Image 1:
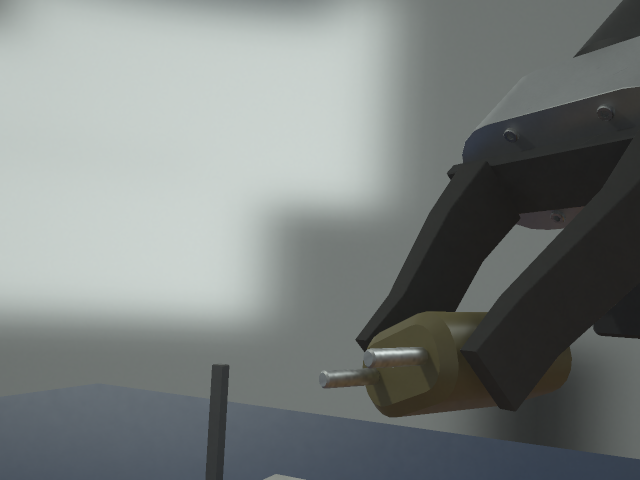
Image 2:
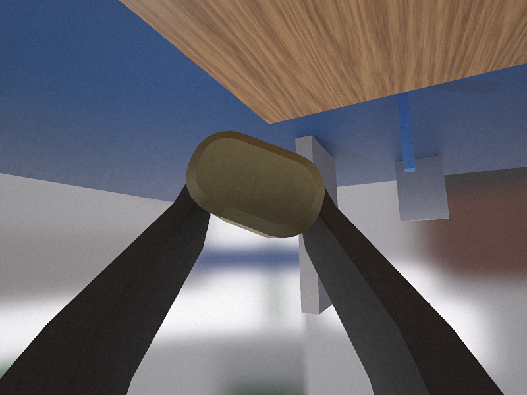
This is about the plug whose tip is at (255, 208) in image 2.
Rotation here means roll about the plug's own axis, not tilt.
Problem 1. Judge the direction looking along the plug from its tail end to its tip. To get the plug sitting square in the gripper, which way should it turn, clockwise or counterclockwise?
counterclockwise
